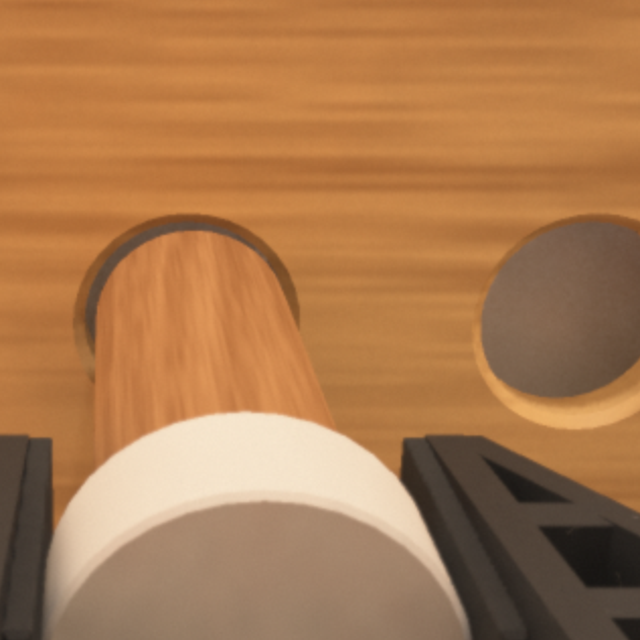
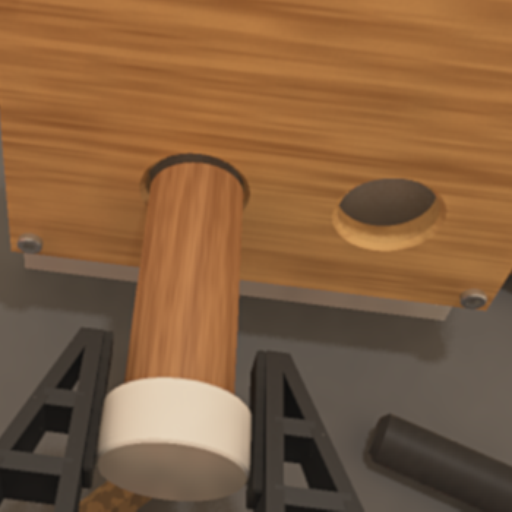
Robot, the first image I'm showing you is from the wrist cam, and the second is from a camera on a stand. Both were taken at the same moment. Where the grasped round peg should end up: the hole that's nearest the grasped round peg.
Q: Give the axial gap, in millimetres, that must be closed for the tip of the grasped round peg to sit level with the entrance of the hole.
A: 1 mm
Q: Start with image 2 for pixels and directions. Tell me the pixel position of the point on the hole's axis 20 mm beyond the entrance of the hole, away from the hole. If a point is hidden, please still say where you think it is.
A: (188, 258)
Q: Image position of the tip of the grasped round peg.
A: (196, 193)
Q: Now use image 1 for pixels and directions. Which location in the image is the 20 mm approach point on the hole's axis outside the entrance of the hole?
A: (197, 384)
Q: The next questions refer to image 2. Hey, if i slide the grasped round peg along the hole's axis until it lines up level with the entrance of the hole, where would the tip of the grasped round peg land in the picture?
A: (196, 191)
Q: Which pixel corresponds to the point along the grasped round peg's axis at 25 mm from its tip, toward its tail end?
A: (188, 281)
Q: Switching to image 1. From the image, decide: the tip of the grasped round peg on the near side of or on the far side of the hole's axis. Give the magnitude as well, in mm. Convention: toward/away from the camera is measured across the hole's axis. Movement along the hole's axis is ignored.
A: 0 mm
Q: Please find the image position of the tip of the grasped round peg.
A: (191, 322)
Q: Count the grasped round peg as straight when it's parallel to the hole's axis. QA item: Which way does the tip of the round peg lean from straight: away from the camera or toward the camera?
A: The tip leans 3° toward the camera.
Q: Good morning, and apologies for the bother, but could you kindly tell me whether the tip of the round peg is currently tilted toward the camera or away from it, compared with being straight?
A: Toward
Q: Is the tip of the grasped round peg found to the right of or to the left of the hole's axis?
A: Right
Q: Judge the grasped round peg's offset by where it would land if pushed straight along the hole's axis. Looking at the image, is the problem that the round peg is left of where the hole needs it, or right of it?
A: It's right of it.
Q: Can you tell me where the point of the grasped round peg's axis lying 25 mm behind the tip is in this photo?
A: (207, 413)
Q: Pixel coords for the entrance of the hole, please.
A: (186, 324)
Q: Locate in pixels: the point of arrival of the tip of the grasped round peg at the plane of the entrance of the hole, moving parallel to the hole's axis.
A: (191, 320)
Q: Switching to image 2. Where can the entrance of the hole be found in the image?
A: (194, 192)
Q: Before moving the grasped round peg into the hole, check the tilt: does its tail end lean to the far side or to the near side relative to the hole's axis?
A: Far side
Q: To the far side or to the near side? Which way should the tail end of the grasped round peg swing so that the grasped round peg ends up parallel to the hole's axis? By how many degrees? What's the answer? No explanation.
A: 3 degrees to the near side
